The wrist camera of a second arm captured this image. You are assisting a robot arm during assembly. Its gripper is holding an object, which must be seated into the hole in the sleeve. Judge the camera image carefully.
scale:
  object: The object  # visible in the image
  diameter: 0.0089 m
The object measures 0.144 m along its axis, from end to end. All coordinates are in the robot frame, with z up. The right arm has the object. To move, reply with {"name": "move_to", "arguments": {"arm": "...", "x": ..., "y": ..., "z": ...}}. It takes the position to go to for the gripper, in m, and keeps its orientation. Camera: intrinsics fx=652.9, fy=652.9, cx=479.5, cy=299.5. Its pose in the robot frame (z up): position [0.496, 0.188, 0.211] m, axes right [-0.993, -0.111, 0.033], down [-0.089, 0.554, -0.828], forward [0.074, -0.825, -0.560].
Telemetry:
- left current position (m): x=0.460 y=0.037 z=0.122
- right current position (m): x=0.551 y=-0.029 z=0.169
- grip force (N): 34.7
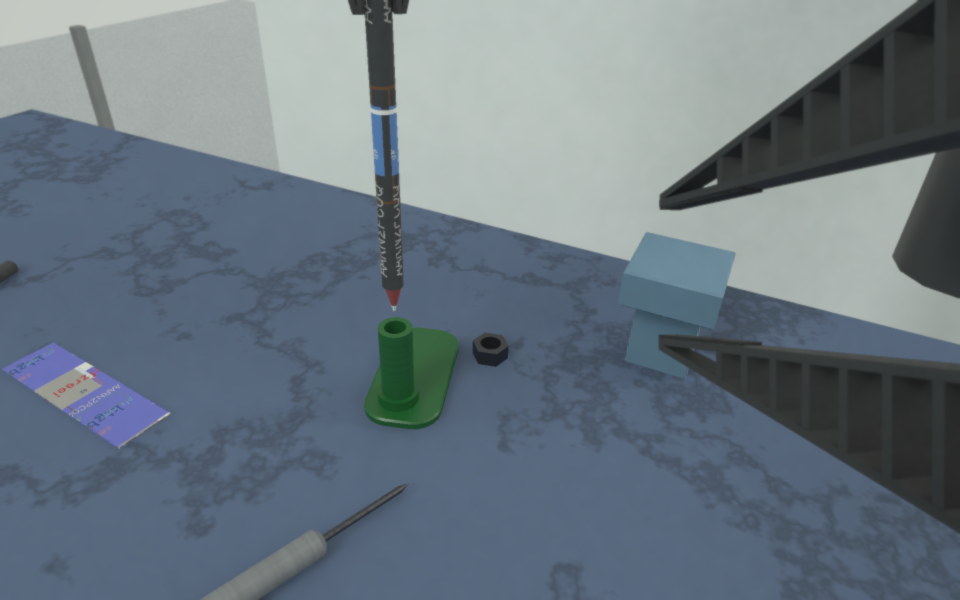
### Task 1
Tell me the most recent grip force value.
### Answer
34.7 N
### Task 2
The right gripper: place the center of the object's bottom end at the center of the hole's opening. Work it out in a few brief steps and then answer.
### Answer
Now at x=0.551 y=-0.029 z=0.169
Move by x=0.000 y=0.000 z=-0.009
x: 0.551 + 0.000 = 0.551
y: -0.029 + 0.000 = -0.029
z: 0.169 - 0.009 = 0.160
Answer: {"name": "move_to", "arguments": {"arm": "right", "x": 0.551, "y": -0.029, "z": 0.160}}
